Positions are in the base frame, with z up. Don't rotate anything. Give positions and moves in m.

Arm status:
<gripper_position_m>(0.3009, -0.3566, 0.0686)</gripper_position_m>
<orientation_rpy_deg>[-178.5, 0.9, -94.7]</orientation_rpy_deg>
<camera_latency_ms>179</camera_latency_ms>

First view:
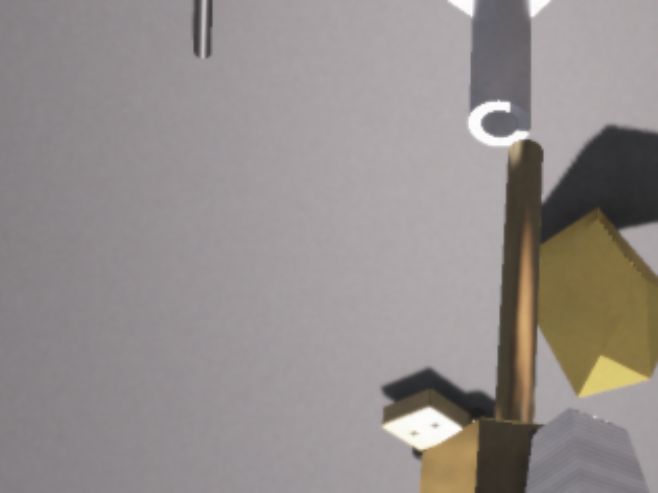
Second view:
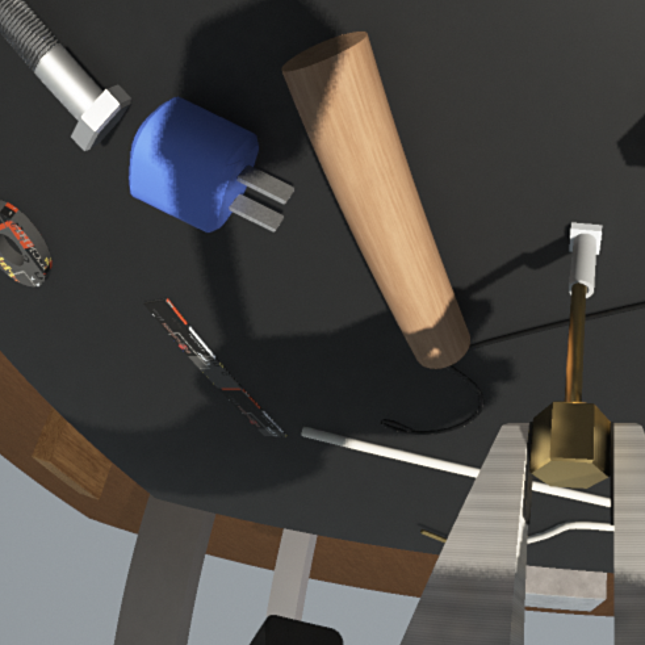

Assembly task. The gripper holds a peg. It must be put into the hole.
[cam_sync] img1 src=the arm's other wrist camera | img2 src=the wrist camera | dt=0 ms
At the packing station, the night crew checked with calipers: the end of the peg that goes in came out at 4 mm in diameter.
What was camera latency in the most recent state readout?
179 ms
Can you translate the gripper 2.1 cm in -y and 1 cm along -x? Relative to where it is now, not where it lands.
(-0.0100, -0.0210, 0.0000)
